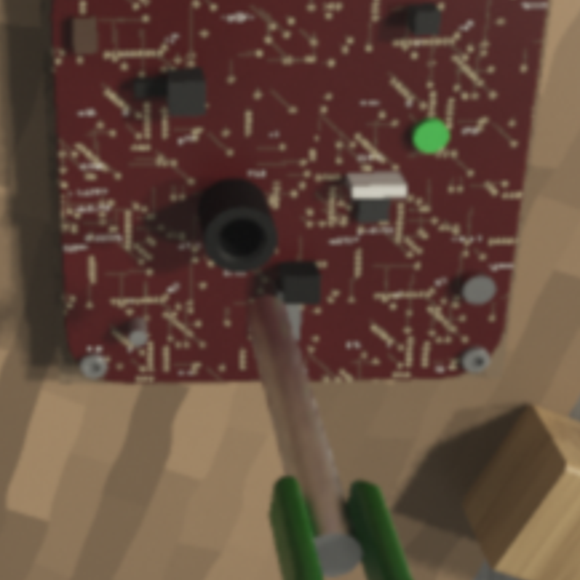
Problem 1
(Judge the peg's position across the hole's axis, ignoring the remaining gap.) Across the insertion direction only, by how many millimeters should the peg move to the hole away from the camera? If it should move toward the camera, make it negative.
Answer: -4 mm

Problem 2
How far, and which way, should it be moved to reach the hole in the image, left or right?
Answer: 1 mm left

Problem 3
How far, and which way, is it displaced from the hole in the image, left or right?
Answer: 1 mm right

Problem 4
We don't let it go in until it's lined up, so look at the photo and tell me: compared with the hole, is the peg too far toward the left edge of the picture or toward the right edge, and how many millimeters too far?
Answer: Toward the right edge, 1 mm
